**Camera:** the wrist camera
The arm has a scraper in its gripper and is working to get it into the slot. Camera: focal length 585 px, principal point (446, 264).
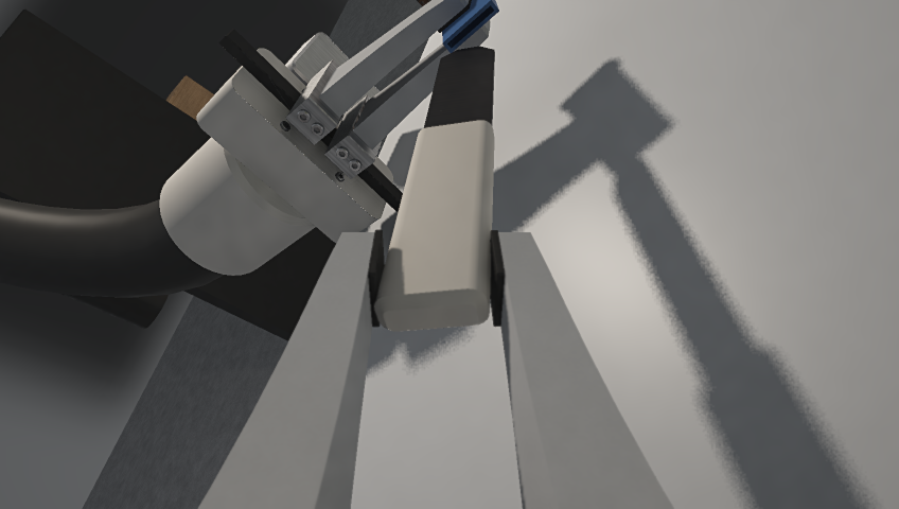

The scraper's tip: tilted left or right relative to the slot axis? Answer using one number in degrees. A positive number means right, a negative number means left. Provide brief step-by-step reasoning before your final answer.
Tip at (468, 48)
50 mm back along its center line: (461, 101)
If it were straight, that would be at (475, 94)
The difference has a component of 14.0 px left
At about 3.15 px/mm, that's 14.0 / 3.15 = 4.4 mm
Its rear end leans asin(4.4 / 50) = 5° that way, so its tip points right
=> 5
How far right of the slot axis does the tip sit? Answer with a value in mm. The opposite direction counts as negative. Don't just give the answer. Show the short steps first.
Tip at (468, 48), slot at (470, 27)
Gap along the axis ≈ 1.7 mm
Pushed straight in, it lands at (468, 47)
Its miss has a component of 1.5 px left
Scale that way ≈ 2.61 px/mm
Offset = 1.5 / 2.61 = 0.6 mm
=> -0.6
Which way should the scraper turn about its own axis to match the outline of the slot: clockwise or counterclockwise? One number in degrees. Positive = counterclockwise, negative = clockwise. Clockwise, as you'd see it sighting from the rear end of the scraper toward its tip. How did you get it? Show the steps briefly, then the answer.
Across its tip, its midline runs from (457, 50) to (479, 47)
Matched to the slot, that would run from (460, 55) to (477, 41)
So it's rolled about 30° clockwise
=> 30
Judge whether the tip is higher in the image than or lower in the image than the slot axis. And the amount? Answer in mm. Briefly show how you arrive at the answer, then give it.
Tip at (468, 48), slot at (470, 27)
Gap along the axis ≈ 1.7 mm
Pushed straight in, it lands at (468, 47)
Its miss has a component of 20.2 px down in the image
Scale that way ≈ 2.71 px/mm
Offset = 20.2 / 2.71 = 7.5 mm
=> lower, 7.5 mm
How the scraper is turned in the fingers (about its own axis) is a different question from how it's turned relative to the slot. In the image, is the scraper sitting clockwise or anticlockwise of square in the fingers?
anticlockwise
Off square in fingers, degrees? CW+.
-11°
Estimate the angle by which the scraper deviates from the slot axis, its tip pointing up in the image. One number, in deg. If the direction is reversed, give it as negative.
3
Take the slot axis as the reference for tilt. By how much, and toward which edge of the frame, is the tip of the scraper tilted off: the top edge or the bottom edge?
3° toward the top edge
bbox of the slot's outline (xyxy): [447, 5, 494, 48]
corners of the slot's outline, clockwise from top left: (447, 43), (490, 5), (494, 10), (451, 48)
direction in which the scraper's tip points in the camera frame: [0.08, -0.62, 0.78]
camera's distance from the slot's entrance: 24.0 cm
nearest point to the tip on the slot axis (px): (470, 28)
